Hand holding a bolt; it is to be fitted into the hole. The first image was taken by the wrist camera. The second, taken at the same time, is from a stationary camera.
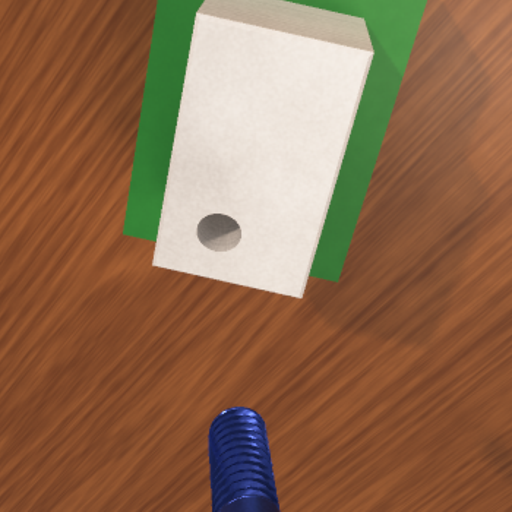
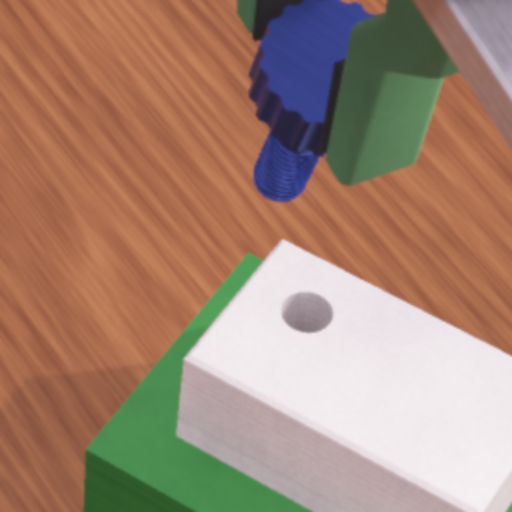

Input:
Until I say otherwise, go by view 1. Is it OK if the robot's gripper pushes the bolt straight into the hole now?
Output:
Not yet. Swing the bolt's rear end 9° to the left and 13° further from the camera, pivoting on its tip. Move the bolt 8.4 mm to the left and 4.8 mm nearer to the camera. Then guide it straight in.
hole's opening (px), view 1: (219, 232)
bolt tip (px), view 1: (236, 430)
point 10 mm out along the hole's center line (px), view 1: (210, 267)
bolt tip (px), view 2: (278, 178)
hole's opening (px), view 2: (307, 312)
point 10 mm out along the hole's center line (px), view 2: (314, 271)
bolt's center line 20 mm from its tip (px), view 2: (311, 108)
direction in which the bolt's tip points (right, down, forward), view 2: [-0.13, 0.29, 0.95]
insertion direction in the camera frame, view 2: [-0.02, 0.53, 0.85]
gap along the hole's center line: 35.9 mm
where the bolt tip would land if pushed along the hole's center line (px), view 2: (255, 334)
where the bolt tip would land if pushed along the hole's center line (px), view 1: (258, 261)
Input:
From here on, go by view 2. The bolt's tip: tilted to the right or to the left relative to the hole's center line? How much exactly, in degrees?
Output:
9° left
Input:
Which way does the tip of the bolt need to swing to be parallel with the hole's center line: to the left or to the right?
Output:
right
